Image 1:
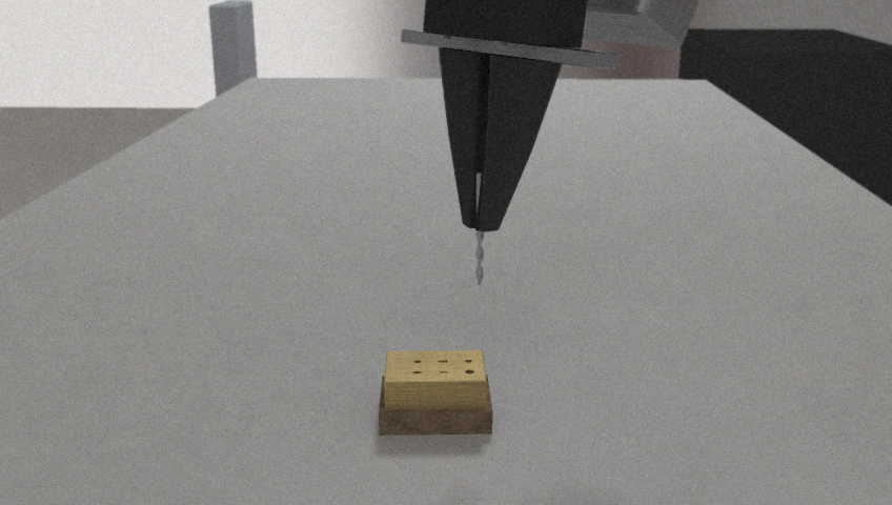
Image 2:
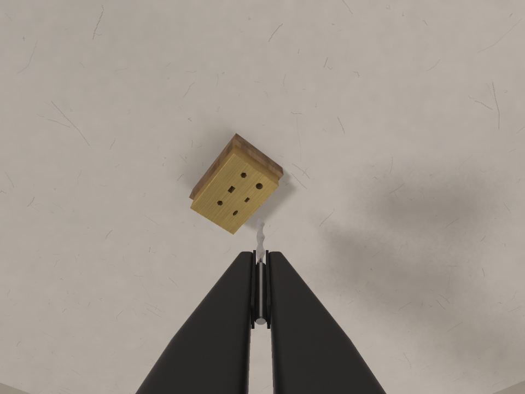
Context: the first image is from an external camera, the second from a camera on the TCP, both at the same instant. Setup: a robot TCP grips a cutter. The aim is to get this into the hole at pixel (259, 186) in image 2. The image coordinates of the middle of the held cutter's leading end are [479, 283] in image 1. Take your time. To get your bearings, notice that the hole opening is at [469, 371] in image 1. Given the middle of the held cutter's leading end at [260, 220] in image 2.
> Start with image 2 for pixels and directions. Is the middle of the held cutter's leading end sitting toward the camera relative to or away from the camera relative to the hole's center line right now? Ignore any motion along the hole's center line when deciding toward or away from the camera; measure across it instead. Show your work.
Image 2: leading end at [260, 220], hole at [259, 186]
Image 1: leading end at [479, 283], hole at [469, 371]
Let g be the gap along the axis, d the offset away from image 2's camera, and s the offset to the right in image 2
s ≈ 0.9 mm
In image 2 it looks 15.4 mm out along the axis: 0.47 g + 0.88 d = 15.4
In image 1 it looks 38.4 mm out along the axis: 0.9 g - 0.28 d - 0.33 s = 38.4
Solving: g = 41.5 mm, d = -4.7 mm
So: Toward
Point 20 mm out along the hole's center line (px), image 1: [469, 331]
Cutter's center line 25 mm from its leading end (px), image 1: [479, 229]
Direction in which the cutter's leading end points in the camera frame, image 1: [0.00, 0.95, 0.32]
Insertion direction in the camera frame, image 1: [0.00, 0.95, 0.32]
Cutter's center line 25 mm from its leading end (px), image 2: [260, 260]
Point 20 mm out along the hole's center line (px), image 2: [259, 204]
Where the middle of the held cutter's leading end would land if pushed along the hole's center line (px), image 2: [260, 179]
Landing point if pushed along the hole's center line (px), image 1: [478, 369]
